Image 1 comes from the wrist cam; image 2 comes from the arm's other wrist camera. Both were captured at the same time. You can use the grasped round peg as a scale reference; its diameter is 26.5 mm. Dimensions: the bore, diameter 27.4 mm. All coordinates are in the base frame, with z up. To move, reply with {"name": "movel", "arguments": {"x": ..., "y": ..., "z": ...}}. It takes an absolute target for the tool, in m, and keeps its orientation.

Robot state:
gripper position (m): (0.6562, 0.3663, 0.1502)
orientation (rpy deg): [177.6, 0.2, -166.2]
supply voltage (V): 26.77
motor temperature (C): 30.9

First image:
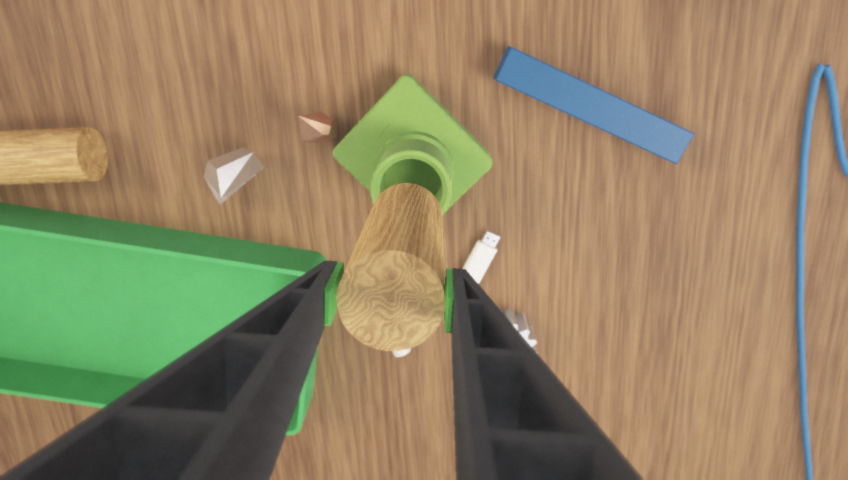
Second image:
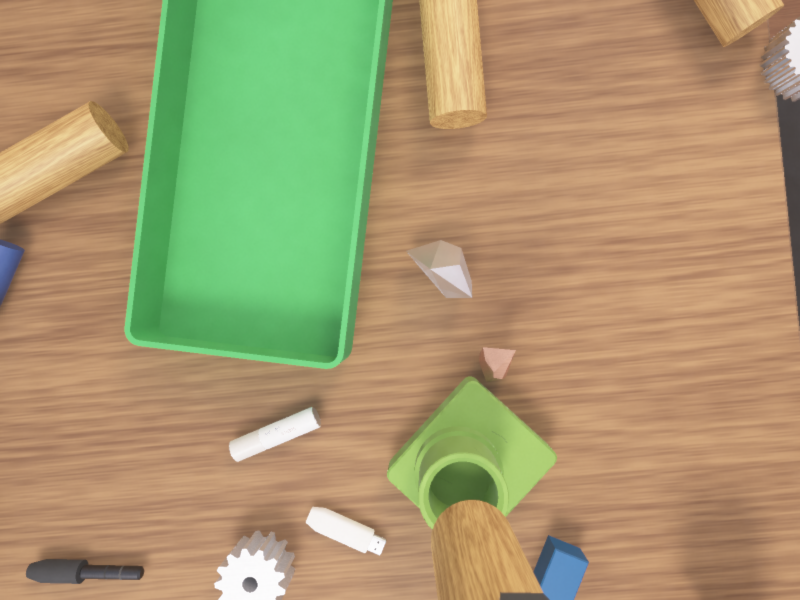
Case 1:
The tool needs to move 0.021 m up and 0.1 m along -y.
{"name": "movel", "arguments": {"x": 0.6562, "y": 0.2663, "z": 0.1712}}
